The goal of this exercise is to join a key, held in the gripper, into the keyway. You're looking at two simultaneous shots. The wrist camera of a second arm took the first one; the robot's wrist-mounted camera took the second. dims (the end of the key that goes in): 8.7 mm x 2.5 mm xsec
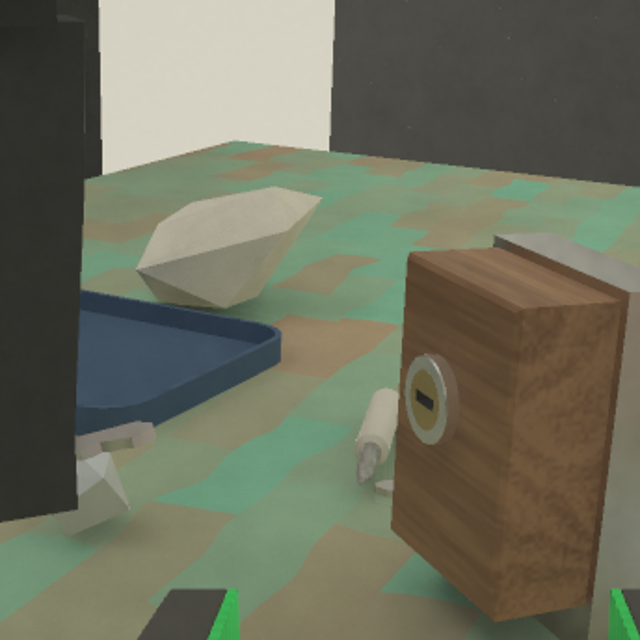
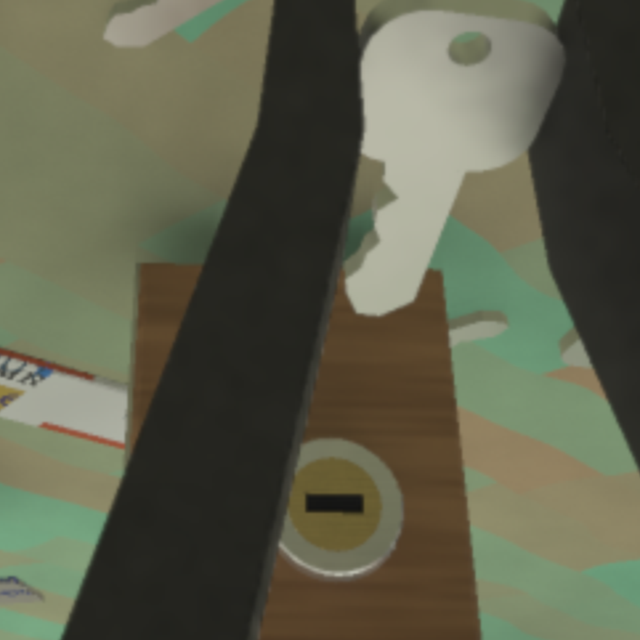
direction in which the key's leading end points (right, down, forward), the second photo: [-0.15, 0.76, 0.64]
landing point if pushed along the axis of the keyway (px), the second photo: (320, 505)
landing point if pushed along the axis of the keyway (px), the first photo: (428, 401)
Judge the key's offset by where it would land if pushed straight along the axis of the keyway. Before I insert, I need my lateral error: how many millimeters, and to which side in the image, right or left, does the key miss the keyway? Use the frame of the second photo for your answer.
1.9 mm, left
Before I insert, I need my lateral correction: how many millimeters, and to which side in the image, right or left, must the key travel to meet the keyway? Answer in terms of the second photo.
1.9 mm, right
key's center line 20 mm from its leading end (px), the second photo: (414, 178)
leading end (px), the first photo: (154, 430)
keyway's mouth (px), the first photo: (424, 400)
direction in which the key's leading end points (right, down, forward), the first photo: [0.94, -0.26, 0.23]
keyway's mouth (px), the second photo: (334, 503)
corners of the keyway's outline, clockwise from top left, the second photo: (304, 493), (363, 494), (364, 513), (305, 512)
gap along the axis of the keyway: 66.5 mm
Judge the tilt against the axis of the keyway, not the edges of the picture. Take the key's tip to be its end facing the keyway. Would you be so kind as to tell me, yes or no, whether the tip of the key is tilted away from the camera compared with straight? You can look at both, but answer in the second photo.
No
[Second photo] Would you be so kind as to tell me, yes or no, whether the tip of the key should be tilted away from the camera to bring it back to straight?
Yes
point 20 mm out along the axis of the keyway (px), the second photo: (346, 455)
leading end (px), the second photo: (367, 305)
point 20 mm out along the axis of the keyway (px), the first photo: (347, 408)
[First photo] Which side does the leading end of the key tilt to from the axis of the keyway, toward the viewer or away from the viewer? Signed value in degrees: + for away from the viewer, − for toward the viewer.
-12.8
